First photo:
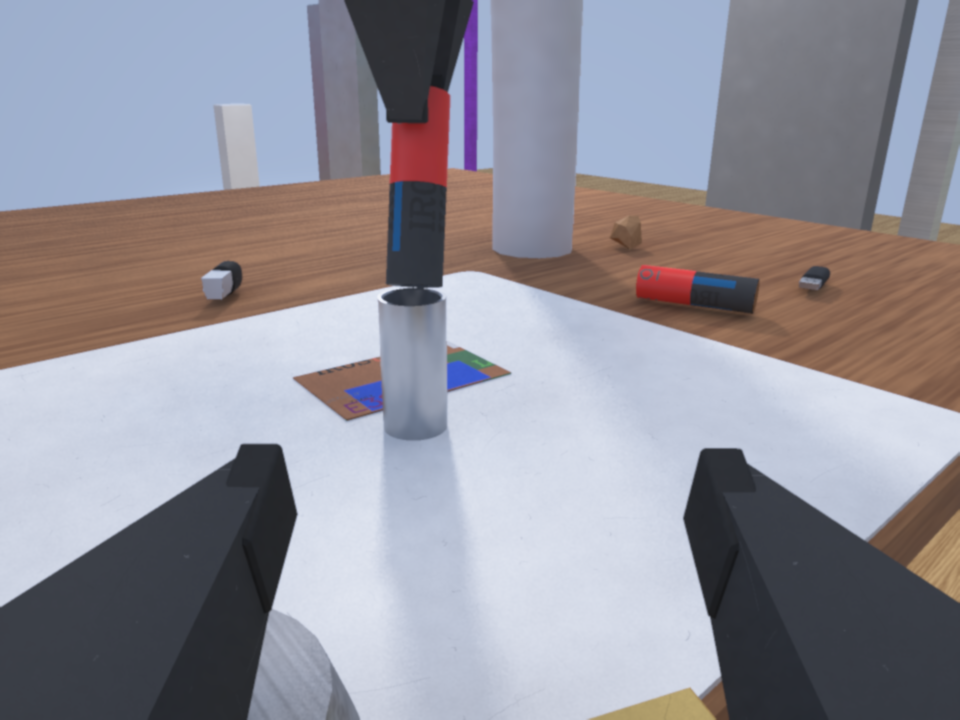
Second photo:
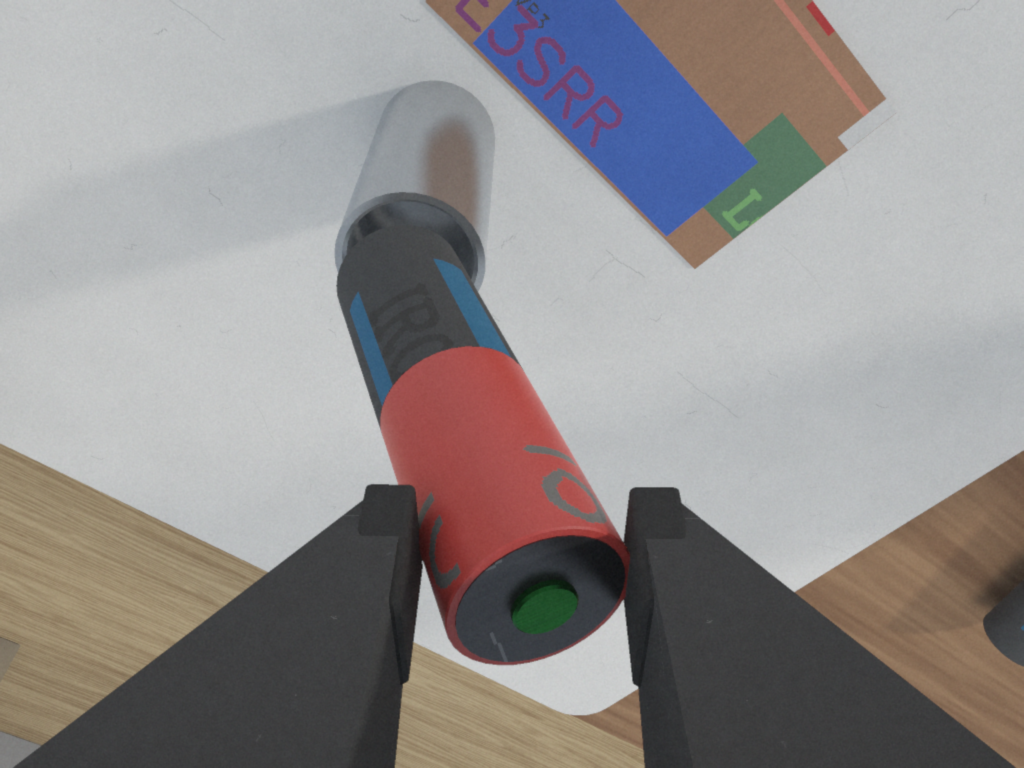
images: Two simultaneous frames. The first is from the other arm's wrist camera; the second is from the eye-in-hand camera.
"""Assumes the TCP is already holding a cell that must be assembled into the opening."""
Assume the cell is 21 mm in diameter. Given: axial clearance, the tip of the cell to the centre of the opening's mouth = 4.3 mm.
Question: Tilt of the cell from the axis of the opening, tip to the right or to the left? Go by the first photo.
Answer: left
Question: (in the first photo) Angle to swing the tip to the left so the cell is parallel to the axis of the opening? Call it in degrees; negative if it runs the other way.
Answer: -4
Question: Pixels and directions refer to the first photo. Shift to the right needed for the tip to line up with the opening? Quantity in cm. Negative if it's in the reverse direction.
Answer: -0.09
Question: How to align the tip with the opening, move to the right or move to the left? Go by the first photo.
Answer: left
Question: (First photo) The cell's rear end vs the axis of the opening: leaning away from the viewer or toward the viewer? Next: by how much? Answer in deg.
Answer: 19 deg away
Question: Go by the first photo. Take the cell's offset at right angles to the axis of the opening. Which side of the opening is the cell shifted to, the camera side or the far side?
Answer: The camera side, 1.7 mm.
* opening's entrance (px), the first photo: (411, 296)
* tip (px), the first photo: (414, 286)
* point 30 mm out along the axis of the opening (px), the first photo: (409, 215)
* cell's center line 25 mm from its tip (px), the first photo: (416, 218)
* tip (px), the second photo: (399, 281)
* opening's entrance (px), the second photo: (410, 262)
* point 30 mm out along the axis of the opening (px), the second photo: (387, 367)
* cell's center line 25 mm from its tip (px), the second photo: (436, 364)
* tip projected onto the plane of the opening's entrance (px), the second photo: (402, 269)
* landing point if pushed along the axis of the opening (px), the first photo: (414, 297)
